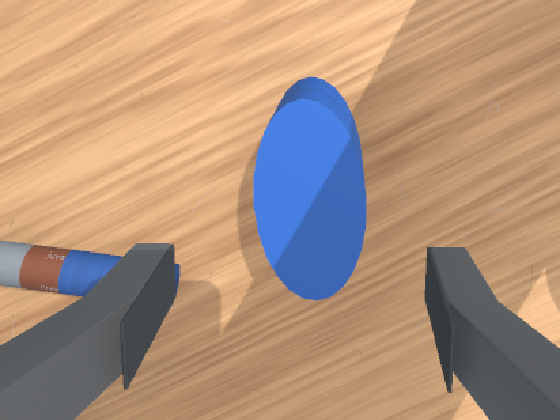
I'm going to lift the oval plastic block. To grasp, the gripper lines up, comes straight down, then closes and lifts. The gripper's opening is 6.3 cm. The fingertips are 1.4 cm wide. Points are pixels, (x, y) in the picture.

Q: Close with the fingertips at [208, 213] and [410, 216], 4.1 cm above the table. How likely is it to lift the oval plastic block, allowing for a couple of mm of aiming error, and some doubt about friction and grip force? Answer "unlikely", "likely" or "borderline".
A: borderline
